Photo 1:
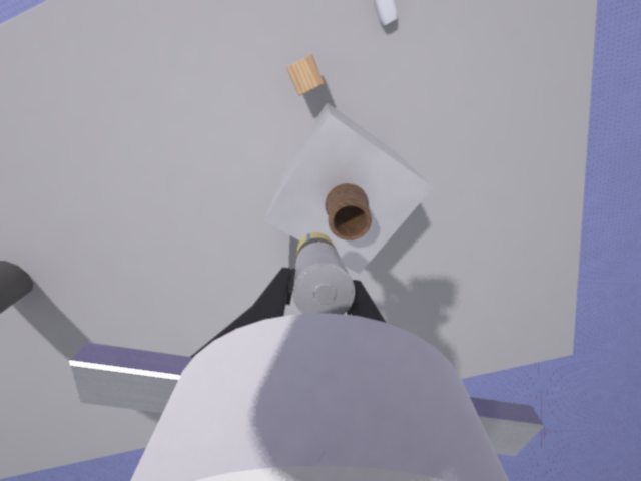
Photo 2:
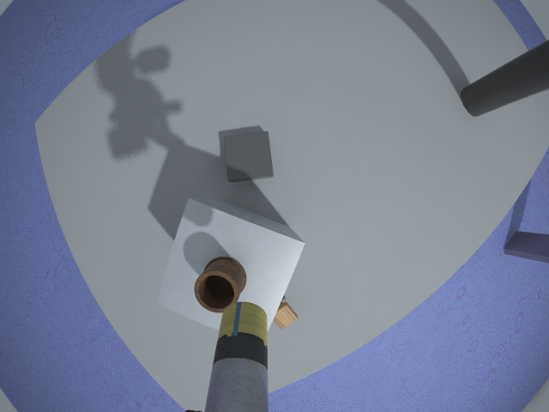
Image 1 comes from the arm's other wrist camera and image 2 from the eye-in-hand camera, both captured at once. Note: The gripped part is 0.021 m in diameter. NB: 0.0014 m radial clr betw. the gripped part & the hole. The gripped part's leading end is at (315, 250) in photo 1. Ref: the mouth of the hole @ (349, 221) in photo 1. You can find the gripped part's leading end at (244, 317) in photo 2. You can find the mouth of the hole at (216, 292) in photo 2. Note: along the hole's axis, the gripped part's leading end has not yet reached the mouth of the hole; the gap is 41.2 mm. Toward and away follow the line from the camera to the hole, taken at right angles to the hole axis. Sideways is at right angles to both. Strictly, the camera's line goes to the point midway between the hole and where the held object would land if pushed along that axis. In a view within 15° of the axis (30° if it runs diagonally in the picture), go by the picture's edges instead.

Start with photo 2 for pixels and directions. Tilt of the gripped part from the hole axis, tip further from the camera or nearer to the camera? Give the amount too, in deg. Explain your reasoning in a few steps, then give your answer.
If it were straight, the gripped part would be seen about 28° from end-on
It's seen about 46° from end-on
Its rear end leans 46 - 28 = 18° further from the camera, so its tip points nearer to the camera
Final answer: nearer, 18°
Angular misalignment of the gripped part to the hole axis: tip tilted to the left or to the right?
left
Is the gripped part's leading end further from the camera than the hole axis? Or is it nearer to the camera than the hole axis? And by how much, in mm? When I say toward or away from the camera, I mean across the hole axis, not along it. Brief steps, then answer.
Photo 2: tip at (244, 317), hole at (216, 292)
Photo 1: tip at (315, 250), hole at (349, 221)
Let g be the gap along the axis, d the offset away from photo 2's camera, and s the offset to the right in photo 2
s ≈ 19.4 mm
In photo 2 it looks 3.6 mm out along the axis: 0.42 g + 0.9 d - 0.13 s = 3.6
In photo 1 it looks 12.1 mm out along the axis: 0.43 g - 0.61 d - 0.67 s = 12.1
Solving: g = 40.9 mm, d = -12.3 mm
Final answer: nearer, 12.3 mm
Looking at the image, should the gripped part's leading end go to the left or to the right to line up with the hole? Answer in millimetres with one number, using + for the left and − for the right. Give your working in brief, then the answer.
Tip at (244, 317), hole at (216, 292)
Gap along the axis ≈ 41.2 mm
Pushed straight in, it lands at (250, 288)
Its miss has a component of 30.4 px to the right
Scale that way ≈ 1.56 px/mm
Offset = 30.4 / 1.56 = 19.5 mm
Final answer: 19.5
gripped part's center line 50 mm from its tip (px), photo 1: (320, 275)
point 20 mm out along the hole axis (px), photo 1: (352, 234)
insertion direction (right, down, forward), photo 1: [0.00, -0.47, 0.88]
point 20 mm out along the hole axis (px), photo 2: (208, 304)
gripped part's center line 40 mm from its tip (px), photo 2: (238, 391)
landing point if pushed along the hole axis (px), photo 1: (316, 220)
